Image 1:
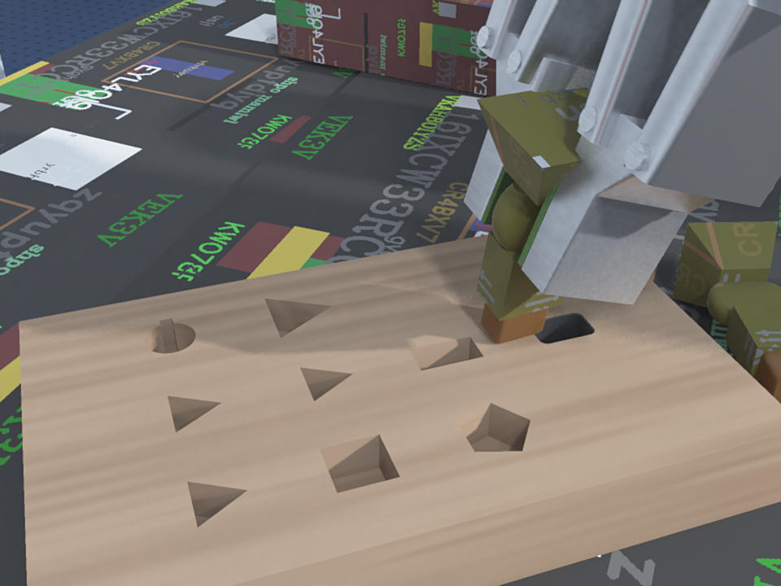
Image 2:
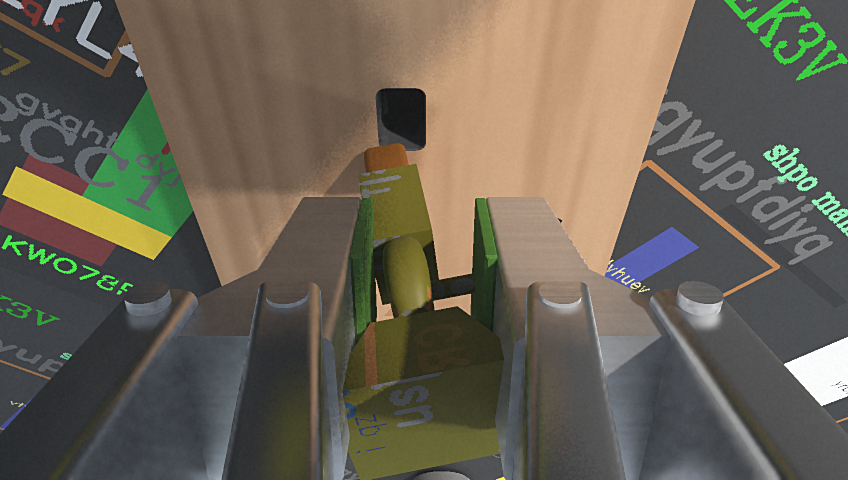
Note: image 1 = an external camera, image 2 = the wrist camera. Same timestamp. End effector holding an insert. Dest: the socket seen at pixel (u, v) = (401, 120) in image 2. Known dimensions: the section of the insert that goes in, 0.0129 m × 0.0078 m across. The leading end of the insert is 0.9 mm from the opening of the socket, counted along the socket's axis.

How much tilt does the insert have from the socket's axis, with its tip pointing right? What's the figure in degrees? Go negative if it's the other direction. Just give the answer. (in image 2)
-9
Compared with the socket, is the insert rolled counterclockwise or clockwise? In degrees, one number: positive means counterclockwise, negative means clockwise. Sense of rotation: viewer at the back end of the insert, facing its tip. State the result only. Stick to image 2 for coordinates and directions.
6
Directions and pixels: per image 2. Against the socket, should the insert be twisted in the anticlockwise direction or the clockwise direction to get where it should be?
clockwise
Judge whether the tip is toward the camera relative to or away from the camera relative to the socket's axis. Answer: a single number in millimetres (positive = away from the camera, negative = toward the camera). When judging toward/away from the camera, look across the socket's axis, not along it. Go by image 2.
11.4
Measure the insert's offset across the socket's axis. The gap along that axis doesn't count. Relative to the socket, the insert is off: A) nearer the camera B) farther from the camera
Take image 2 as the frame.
B
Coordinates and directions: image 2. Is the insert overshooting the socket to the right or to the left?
left
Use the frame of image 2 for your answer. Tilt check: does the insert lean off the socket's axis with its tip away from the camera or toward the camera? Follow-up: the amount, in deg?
away, 3 degrees
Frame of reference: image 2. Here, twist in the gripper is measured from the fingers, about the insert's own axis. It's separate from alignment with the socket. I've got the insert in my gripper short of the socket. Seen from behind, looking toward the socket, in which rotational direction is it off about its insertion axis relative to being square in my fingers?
Counter-clockwise
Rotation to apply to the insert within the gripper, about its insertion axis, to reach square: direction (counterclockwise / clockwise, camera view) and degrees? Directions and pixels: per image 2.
clockwise, 6°
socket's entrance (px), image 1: (561, 327)
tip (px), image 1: (511, 327)
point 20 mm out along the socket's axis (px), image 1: (570, 253)
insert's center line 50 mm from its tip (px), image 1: (558, 138)
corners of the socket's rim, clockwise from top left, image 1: (526, 323), (578, 312), (596, 332), (543, 344)
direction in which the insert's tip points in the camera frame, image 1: [-0.09, 0.74, 0.67]
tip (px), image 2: (387, 171)
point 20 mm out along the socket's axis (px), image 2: (398, 198)
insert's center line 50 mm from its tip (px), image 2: (430, 400)
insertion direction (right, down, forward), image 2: [0.00, -0.73, 0.68]
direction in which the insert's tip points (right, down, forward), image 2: [-0.15, -0.69, 0.71]
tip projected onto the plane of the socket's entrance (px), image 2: (388, 168)
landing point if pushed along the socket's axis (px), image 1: (510, 330)
